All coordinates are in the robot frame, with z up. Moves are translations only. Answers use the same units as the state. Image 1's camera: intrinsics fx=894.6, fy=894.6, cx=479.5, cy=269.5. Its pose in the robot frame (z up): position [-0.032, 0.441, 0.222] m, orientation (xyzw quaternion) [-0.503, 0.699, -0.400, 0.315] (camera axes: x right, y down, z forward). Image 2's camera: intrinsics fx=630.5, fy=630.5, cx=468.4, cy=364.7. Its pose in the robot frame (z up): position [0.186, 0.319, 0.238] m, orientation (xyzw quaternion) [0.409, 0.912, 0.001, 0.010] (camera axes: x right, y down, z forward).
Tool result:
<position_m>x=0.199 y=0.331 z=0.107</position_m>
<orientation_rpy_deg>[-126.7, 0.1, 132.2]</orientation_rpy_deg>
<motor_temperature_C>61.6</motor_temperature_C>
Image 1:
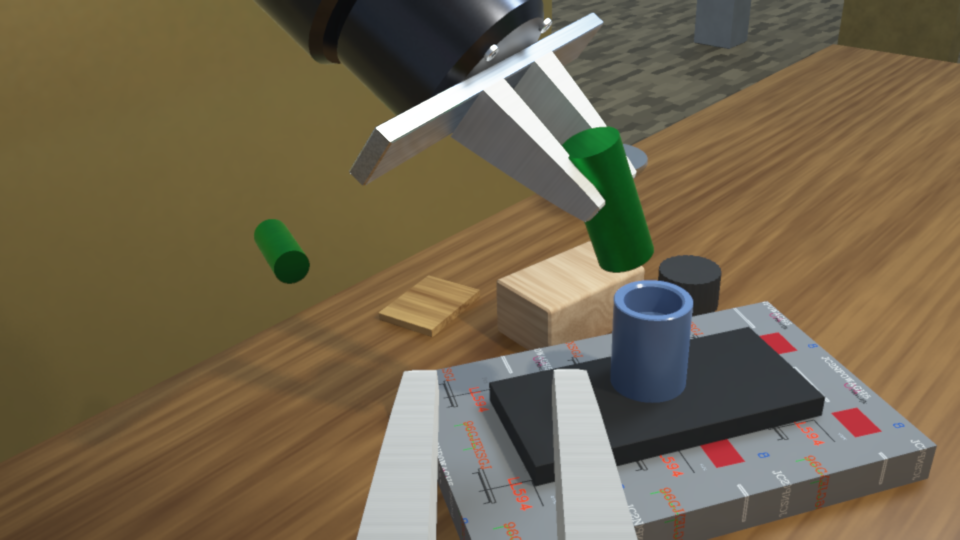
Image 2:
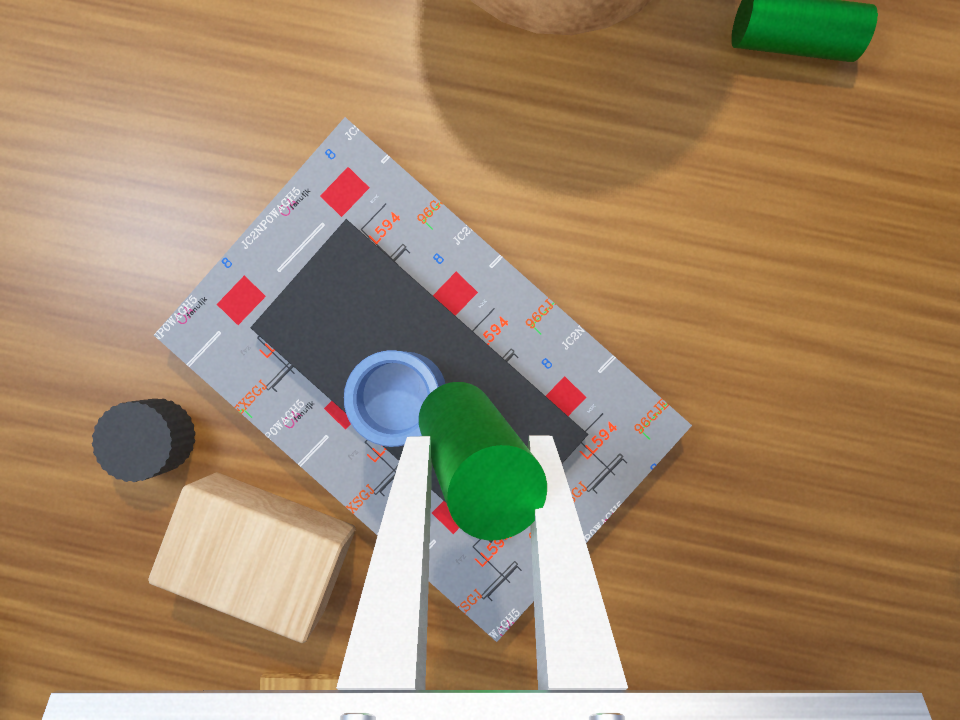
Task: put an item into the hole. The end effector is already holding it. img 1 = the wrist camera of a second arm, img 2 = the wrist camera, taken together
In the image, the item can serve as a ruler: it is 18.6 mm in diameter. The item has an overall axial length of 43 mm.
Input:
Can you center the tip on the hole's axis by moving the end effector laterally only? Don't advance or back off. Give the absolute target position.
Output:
x=0.210 y=0.314 z=0.107

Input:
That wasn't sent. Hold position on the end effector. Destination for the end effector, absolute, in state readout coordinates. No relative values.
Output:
x=0.199 y=0.331 z=0.107
